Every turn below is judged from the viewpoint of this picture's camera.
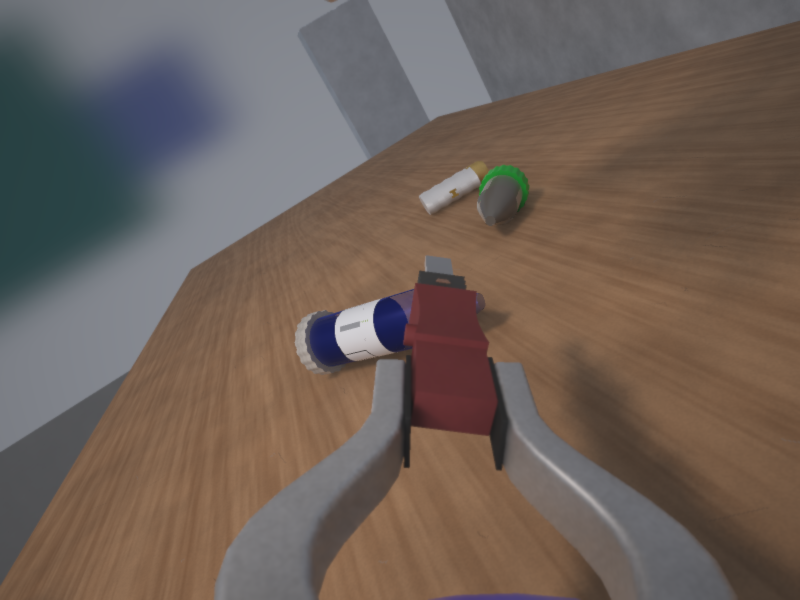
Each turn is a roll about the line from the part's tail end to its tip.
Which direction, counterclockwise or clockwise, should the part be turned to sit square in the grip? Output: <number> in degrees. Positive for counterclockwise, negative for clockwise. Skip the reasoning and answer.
7
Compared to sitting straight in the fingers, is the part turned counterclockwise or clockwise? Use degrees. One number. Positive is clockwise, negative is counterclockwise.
7
